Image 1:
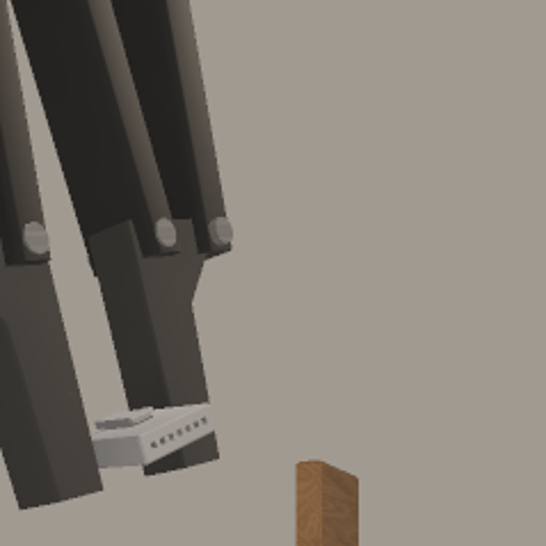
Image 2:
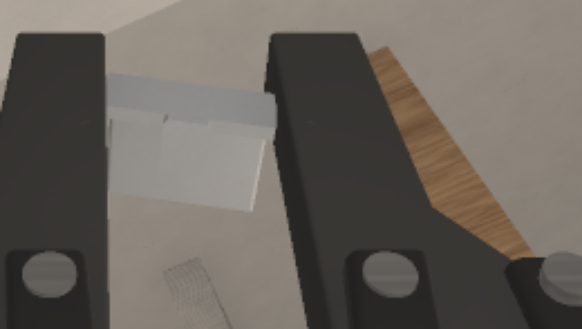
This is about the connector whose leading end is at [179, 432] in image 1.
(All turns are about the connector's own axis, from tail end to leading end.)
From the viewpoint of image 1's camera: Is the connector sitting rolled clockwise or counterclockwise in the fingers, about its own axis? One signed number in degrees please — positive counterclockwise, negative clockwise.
9

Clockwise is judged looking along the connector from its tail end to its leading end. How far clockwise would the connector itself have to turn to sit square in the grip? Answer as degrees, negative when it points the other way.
-9

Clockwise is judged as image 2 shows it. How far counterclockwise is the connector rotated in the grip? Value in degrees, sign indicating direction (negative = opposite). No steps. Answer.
-9

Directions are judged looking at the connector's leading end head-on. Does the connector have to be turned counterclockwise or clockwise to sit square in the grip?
clockwise
